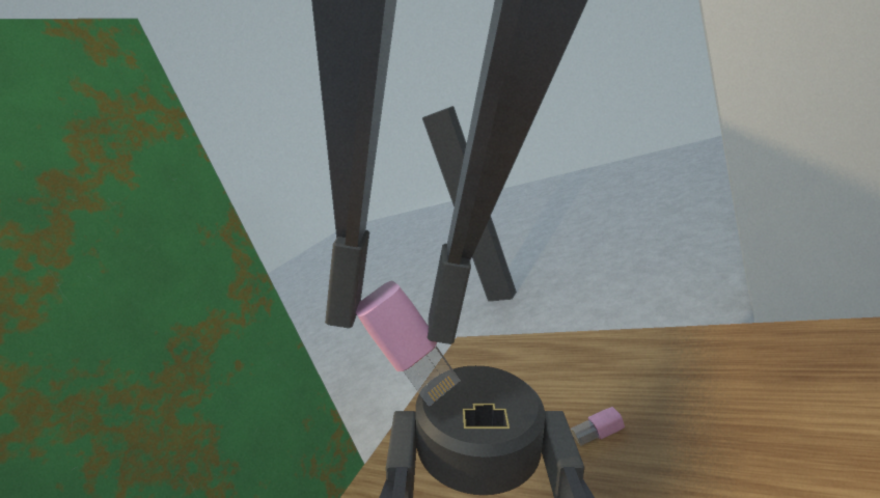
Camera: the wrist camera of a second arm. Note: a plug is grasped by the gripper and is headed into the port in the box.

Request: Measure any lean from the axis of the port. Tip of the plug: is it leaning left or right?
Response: Right.
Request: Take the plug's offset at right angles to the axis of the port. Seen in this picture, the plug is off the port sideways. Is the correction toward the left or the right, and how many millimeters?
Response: Toward the right, 13.3 mm
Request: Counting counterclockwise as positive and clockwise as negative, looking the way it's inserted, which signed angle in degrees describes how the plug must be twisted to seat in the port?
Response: -24°
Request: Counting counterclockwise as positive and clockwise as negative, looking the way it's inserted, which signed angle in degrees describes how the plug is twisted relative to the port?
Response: 24°
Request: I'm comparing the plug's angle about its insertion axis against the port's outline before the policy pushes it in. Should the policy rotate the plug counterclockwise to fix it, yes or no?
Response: No.
